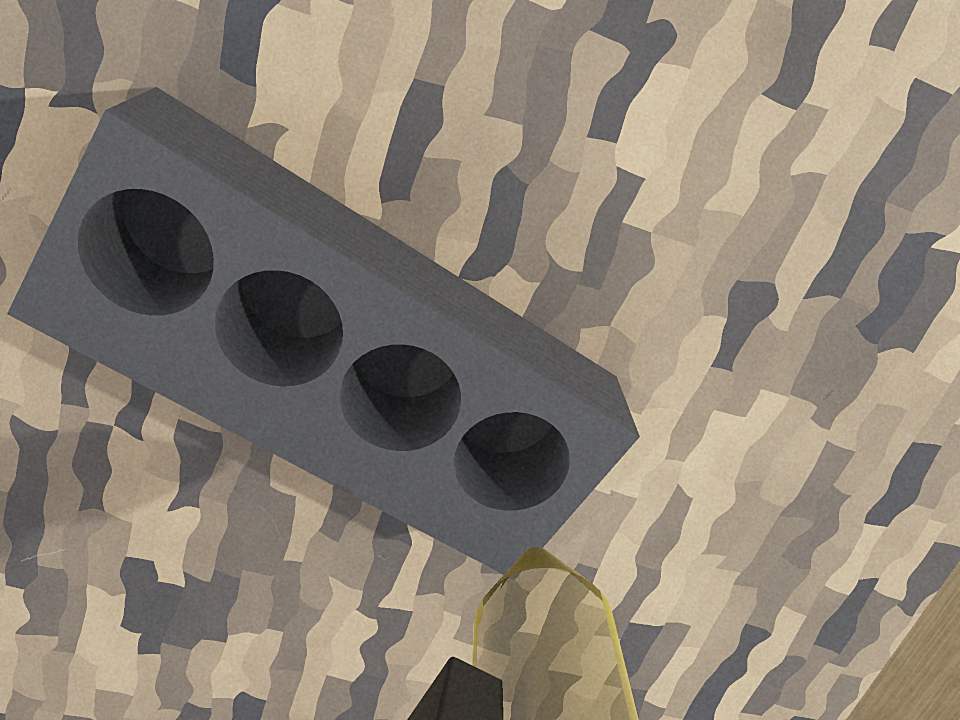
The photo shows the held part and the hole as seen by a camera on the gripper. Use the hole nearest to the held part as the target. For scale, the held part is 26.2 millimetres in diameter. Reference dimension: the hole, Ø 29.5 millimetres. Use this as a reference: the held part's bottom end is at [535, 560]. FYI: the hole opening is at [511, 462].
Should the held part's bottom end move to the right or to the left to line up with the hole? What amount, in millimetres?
3 mm left
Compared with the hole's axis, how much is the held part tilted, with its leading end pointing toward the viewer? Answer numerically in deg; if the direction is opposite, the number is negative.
-8
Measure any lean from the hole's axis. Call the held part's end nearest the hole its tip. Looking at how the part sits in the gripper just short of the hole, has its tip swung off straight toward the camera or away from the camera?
Its tip has swung 8° away from the camera.
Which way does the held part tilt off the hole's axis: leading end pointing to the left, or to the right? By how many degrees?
1° right
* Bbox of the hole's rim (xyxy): [454, 412, 569, 510]
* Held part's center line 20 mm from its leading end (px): [542, 617]
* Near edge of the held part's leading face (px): [534, 547]
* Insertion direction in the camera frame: [-0.03, -0.44, 0.90]
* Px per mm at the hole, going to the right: 4.0
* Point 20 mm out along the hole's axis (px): [517, 509]
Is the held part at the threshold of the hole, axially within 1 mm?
No
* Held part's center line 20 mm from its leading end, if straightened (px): [545, 628]
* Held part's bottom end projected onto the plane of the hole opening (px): [522, 461]
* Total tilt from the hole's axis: 8°
